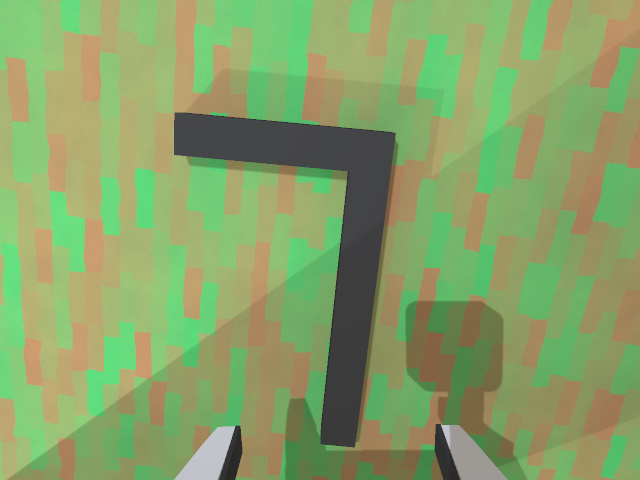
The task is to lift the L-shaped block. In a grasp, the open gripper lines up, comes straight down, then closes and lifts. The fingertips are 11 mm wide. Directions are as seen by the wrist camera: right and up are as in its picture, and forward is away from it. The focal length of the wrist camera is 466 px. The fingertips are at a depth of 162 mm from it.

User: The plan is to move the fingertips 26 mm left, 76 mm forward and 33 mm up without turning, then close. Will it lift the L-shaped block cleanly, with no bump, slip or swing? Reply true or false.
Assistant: false
